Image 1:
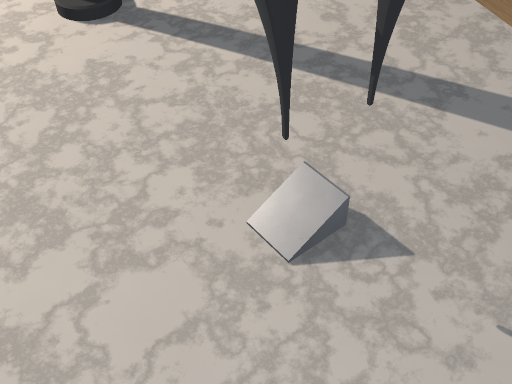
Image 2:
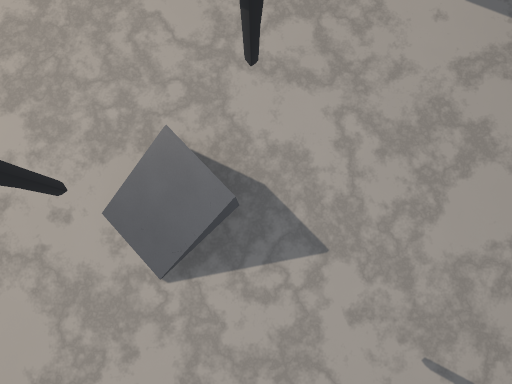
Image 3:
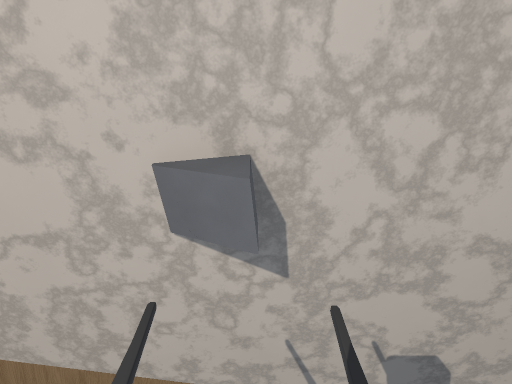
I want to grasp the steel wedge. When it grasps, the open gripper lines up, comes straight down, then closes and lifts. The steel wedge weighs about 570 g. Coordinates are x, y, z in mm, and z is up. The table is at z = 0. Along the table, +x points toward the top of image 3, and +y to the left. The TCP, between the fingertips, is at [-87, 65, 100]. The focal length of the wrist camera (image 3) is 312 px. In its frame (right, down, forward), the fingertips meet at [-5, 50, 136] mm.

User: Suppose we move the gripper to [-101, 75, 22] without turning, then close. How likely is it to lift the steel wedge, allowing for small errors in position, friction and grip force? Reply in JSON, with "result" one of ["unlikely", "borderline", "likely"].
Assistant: {"result": "unlikely"}

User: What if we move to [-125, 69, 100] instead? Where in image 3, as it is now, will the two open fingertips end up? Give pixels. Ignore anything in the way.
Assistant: [160, 358] and [313, 360]

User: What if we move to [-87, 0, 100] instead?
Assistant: [305, 303] and [477, 307]

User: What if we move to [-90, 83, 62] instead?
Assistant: [144, 252] and [282, 255]

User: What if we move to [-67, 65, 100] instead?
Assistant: [148, 270] and [336, 274]

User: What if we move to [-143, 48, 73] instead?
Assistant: [212, 333] and [338, 335]

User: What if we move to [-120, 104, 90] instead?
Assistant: [95, 334] and [243, 336]

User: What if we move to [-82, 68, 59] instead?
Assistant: [170, 237] and [310, 240]
